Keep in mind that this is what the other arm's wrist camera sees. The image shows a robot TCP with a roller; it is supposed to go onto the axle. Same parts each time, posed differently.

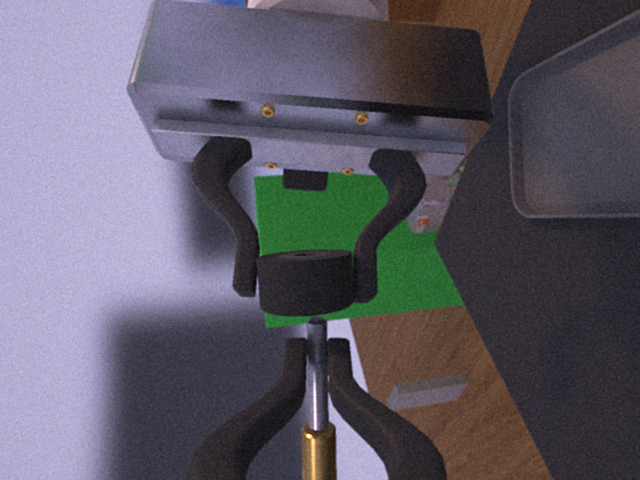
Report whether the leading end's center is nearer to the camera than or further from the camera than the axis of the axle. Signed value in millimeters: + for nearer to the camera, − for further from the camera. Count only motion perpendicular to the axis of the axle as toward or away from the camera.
-1.9

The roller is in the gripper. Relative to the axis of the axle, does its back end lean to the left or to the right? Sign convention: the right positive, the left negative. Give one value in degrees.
-2

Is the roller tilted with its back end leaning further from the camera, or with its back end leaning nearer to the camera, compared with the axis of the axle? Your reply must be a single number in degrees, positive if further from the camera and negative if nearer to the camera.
+1
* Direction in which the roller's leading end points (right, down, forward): [0.06, 1.00, 0.07]

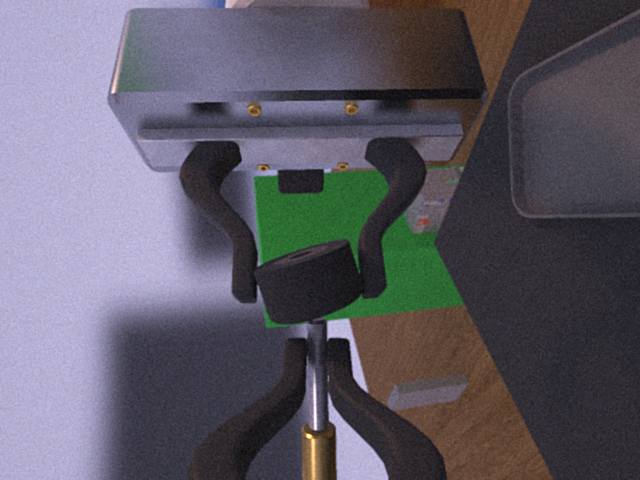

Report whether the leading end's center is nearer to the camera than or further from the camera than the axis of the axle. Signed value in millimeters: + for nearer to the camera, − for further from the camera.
+4.0

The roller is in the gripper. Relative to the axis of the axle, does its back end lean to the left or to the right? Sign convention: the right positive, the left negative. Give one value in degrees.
-16

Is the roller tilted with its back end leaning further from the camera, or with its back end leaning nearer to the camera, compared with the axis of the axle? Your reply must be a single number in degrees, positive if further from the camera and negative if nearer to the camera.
-1
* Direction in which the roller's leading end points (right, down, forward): [0.30, 0.95, 0.10]

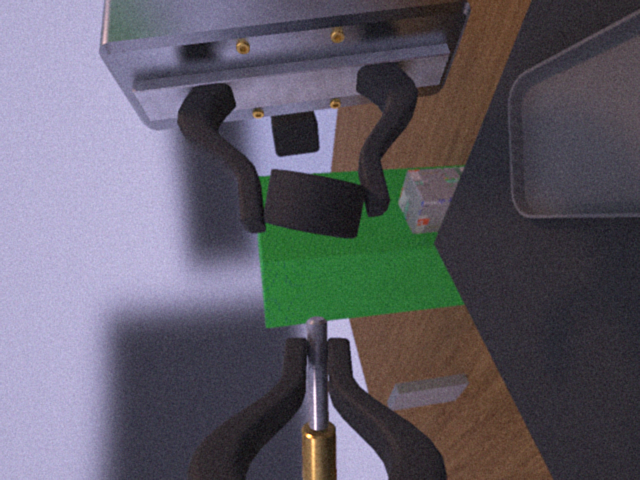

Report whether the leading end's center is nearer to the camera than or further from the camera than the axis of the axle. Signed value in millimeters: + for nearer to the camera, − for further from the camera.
-2.2

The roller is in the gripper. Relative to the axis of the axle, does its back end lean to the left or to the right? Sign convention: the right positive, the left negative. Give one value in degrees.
+12

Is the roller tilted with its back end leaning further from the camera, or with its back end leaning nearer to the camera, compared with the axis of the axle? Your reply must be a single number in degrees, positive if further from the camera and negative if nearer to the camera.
0
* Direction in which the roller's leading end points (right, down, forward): [-0.18, 0.98, 0.08]

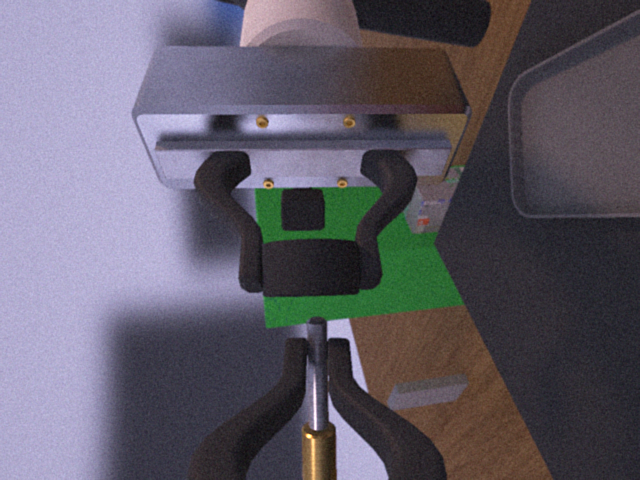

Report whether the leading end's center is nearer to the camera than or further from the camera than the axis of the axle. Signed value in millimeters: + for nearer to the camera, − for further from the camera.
+1.0

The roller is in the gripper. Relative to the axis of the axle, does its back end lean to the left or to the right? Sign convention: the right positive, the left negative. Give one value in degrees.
0

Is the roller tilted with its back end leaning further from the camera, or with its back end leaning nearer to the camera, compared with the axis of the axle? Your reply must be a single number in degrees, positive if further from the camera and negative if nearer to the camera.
+12
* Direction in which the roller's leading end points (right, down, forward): [0.03, 0.99, -0.12]

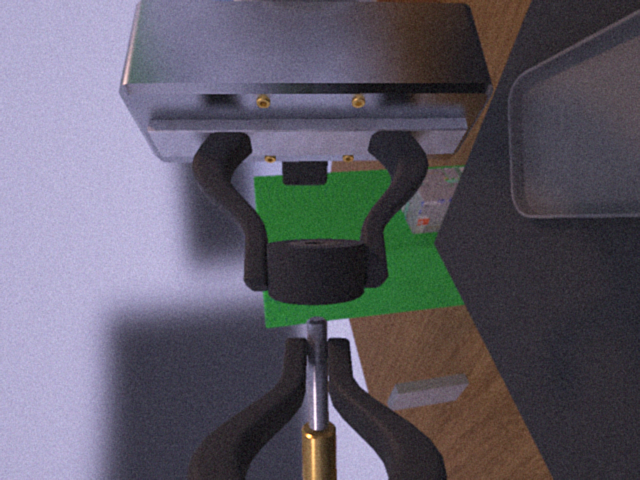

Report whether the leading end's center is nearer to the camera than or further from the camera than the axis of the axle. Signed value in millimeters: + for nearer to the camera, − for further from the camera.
0.0

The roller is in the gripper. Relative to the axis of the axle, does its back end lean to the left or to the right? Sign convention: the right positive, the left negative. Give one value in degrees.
0

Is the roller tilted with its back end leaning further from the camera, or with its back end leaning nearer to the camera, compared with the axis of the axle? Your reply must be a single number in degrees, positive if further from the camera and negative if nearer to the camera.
0
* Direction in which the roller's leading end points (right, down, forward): [0.02, 1.00, 0.09]

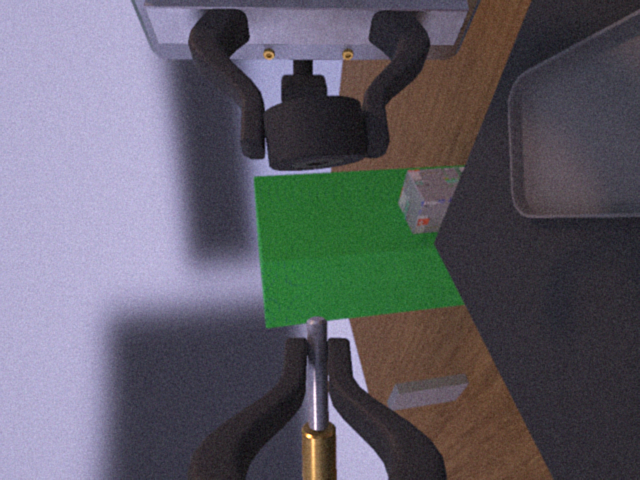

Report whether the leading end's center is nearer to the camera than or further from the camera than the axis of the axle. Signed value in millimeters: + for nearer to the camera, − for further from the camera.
-1.9

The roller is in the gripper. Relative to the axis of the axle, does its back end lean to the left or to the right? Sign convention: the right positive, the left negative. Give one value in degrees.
-5

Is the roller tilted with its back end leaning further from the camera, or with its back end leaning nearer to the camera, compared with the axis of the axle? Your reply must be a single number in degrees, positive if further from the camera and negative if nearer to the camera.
+2
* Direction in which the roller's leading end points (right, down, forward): [0.11, 0.99, 0.06]

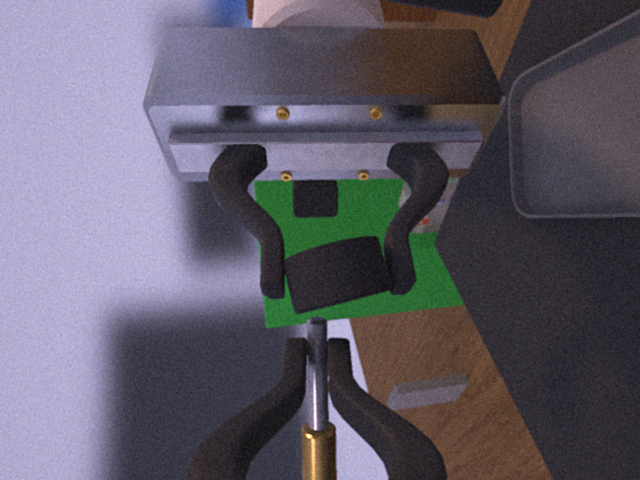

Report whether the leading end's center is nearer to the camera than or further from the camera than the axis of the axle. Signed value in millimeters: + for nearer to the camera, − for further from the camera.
+6.9

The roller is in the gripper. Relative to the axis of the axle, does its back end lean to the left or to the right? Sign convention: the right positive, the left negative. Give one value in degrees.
-14

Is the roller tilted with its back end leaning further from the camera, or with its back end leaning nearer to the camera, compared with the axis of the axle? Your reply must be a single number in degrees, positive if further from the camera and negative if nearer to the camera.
+15
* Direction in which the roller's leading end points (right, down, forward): [0.25, 0.95, -0.18]

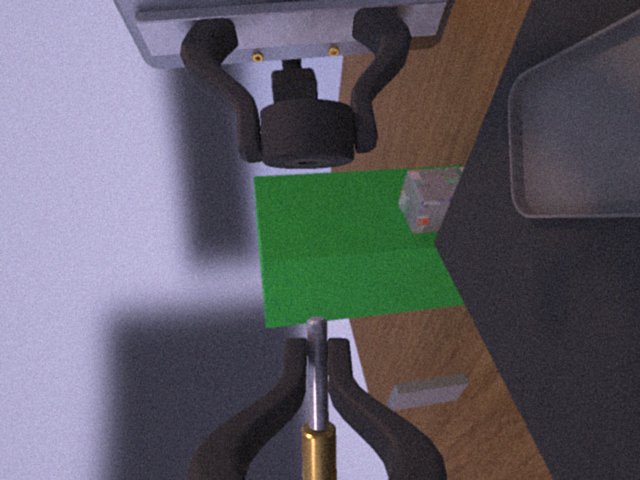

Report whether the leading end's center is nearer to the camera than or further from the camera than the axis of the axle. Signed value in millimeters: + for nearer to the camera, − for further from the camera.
-9.4

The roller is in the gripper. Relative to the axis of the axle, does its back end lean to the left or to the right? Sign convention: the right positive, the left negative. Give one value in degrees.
-1

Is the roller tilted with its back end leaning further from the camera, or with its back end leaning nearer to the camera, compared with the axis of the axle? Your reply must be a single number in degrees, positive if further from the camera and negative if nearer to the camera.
+3
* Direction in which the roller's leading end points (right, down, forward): [0.03, 1.00, 0.04]
